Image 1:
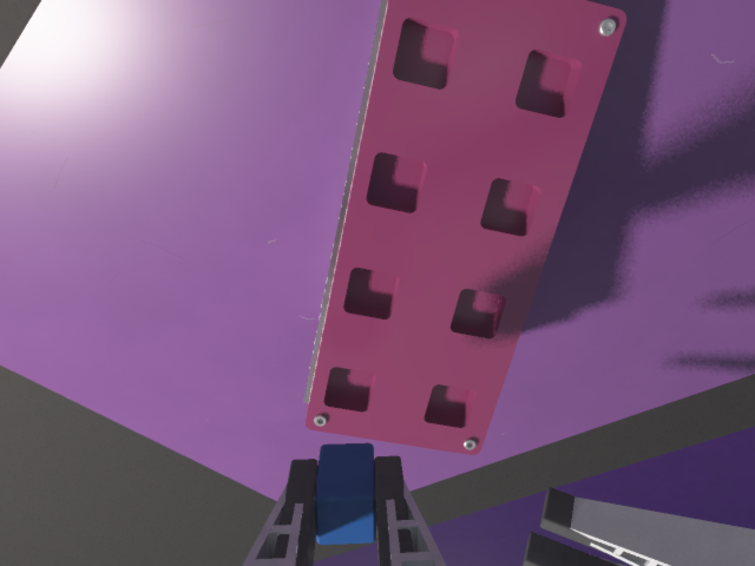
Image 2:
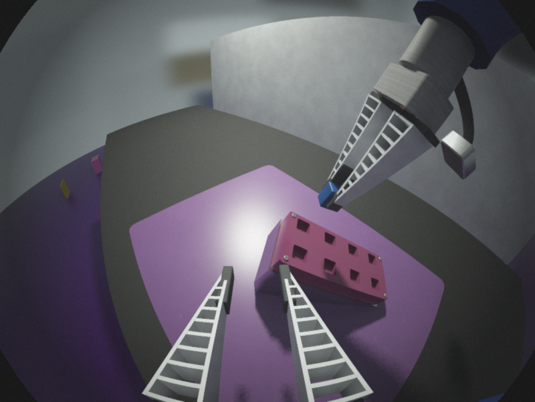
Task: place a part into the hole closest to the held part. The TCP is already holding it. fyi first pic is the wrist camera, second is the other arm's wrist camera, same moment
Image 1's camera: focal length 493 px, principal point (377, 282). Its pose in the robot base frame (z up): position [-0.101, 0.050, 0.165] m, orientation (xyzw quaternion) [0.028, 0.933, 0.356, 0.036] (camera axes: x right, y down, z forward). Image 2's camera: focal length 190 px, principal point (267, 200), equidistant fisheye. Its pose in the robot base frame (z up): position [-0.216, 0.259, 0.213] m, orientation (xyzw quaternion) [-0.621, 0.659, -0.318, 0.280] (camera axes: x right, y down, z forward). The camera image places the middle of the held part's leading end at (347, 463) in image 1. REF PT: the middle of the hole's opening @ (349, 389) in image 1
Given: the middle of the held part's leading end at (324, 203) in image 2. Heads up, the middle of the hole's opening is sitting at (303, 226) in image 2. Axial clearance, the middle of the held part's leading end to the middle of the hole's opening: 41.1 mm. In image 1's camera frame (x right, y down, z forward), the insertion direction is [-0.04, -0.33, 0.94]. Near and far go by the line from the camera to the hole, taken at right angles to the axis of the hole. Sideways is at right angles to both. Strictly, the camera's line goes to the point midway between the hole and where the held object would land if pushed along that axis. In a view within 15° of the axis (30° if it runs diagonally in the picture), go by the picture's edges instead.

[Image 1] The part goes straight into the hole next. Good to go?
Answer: Not yet. Twist the part 13° clockwise, as seen from its back end. Then guide it straight in.
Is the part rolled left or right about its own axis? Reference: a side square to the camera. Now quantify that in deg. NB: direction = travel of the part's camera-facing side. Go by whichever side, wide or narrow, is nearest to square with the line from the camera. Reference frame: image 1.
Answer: left, 3°
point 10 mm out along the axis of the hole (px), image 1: (349, 404)
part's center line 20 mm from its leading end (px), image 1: (345, 516)
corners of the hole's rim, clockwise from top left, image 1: (331, 365), (376, 373), (367, 413), (322, 405)
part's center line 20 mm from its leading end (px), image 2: (335, 190)
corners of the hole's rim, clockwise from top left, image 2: (297, 217), (310, 223), (309, 234), (296, 228)
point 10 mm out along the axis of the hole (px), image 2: (308, 221)
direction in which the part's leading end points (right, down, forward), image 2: [-0.40, 0.65, 0.65]
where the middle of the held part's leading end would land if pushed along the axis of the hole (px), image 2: (303, 226)
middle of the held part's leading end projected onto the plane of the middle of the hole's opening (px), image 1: (349, 389)
